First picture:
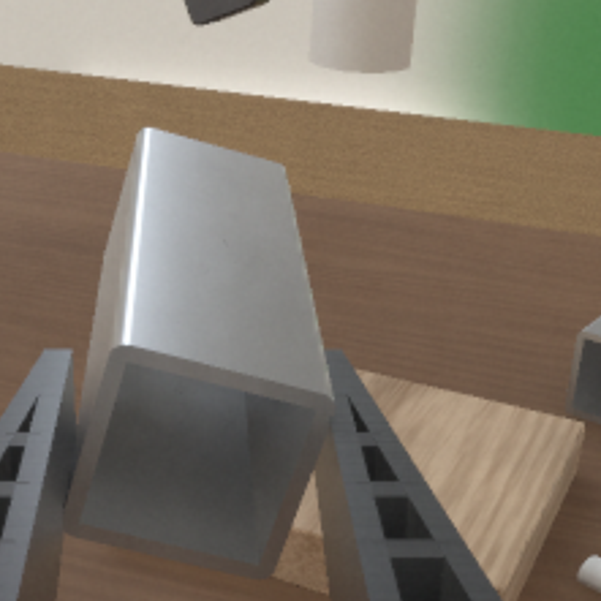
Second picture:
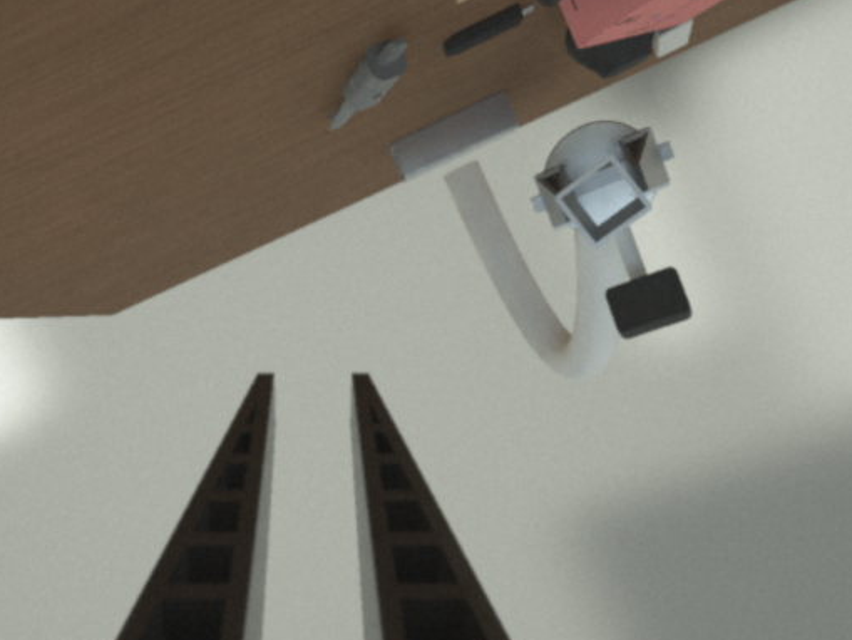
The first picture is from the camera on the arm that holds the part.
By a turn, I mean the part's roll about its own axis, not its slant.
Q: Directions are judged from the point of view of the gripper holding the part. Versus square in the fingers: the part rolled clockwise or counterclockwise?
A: Clockwise

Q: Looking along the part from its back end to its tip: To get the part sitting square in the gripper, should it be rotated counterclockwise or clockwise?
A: Counterclockwise

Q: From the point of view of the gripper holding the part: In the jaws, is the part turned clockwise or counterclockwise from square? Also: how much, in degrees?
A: 16.0° clockwise

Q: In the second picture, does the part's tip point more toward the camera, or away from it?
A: Toward

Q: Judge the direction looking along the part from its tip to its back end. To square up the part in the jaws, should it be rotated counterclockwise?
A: No
